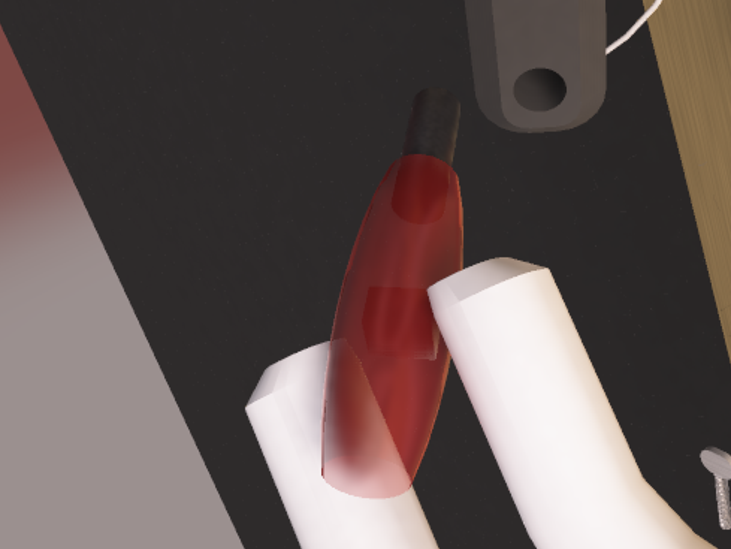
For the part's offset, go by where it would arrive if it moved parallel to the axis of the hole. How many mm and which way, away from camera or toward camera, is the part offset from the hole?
1.6 mm away from the camera.
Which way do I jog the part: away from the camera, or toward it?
toward
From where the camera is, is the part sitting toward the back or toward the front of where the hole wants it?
back
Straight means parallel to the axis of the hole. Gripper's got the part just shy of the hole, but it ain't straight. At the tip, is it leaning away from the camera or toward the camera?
Toward
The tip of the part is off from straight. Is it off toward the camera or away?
toward
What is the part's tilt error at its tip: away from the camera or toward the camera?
The tip is off by 5.0° toward the camera.
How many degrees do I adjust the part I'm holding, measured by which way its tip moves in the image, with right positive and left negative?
-4.8°
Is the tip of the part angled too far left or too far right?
Too far right
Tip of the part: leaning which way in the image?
Right
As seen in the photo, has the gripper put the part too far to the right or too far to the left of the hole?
It has put it too far to the left.
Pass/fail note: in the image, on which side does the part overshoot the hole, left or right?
Left
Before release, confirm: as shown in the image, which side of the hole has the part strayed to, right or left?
Left
